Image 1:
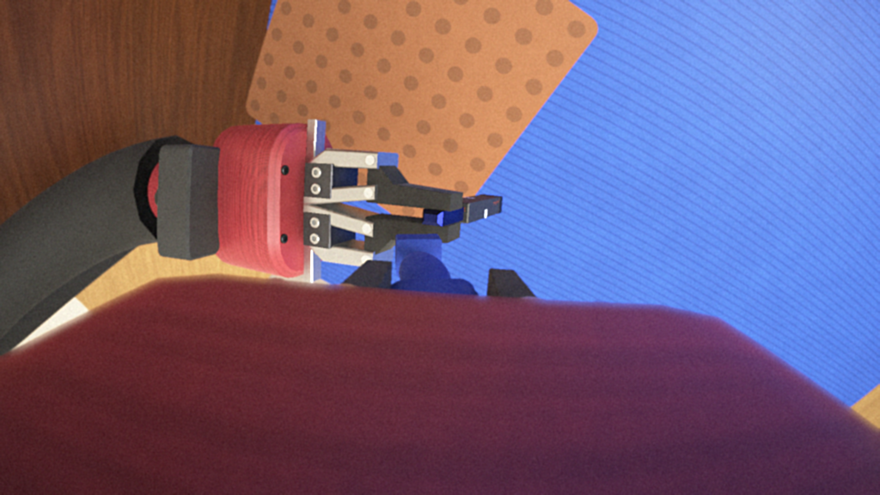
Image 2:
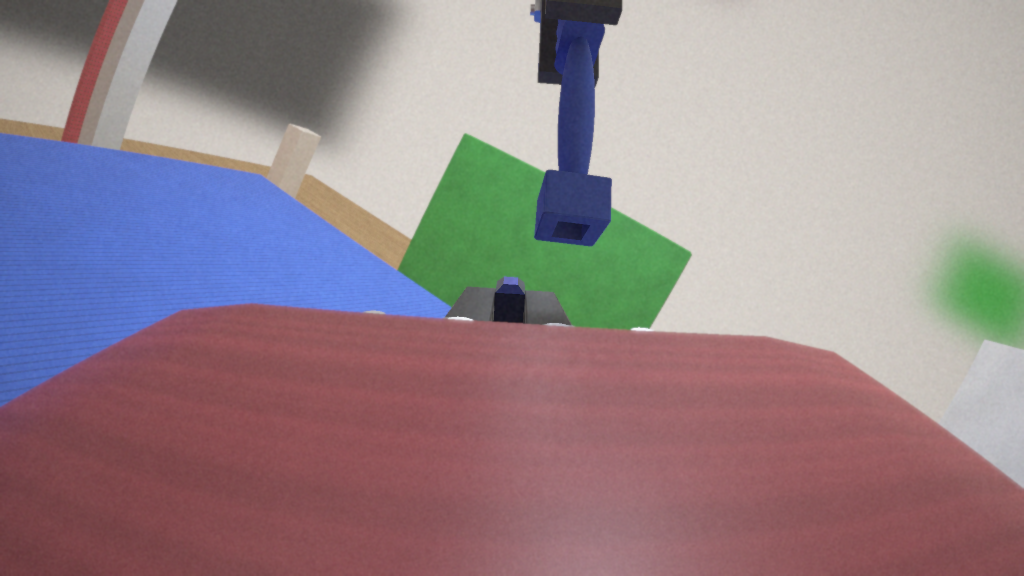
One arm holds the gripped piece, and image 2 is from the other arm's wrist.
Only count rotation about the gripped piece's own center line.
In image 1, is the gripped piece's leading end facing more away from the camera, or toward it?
away

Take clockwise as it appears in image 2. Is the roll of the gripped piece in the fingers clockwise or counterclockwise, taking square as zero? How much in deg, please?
clockwise, 3°

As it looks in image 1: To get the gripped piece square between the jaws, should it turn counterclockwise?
no
